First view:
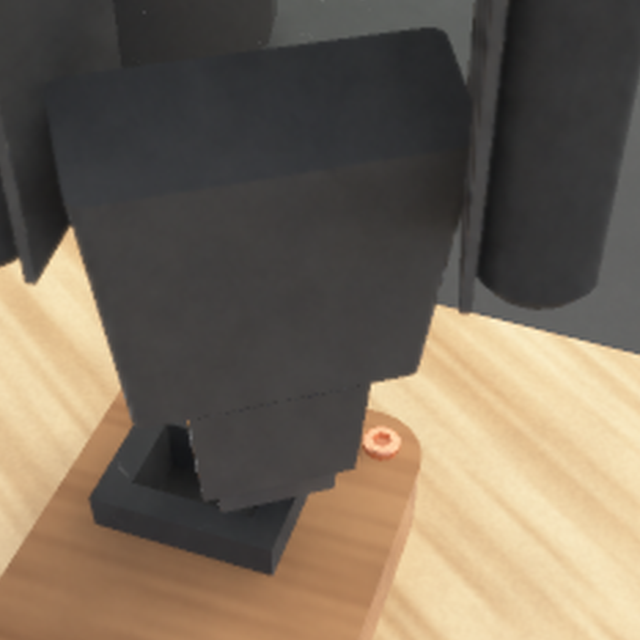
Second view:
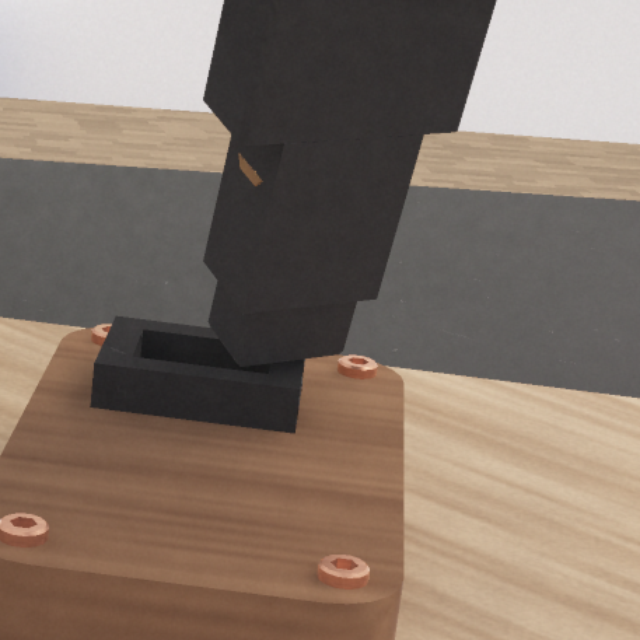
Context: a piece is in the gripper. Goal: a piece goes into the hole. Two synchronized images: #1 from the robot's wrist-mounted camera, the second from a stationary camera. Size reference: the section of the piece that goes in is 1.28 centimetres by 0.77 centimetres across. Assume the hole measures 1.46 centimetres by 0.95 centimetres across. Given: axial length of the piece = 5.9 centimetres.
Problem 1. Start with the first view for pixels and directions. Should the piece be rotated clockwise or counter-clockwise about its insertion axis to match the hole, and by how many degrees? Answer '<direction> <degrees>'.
clockwise 33

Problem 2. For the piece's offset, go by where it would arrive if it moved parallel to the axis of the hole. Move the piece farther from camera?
Yes

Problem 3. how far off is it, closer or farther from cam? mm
closer, 2.6 mm

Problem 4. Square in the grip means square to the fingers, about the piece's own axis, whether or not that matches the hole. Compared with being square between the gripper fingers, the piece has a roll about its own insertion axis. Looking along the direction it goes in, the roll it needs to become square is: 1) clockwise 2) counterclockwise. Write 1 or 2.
1

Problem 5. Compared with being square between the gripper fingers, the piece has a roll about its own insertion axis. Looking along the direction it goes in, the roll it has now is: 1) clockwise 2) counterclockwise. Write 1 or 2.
2

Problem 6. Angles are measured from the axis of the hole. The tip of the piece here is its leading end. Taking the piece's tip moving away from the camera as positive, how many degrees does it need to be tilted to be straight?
-17°

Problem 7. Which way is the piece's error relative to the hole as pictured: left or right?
Right

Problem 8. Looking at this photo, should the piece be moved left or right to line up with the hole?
It should be moved left.
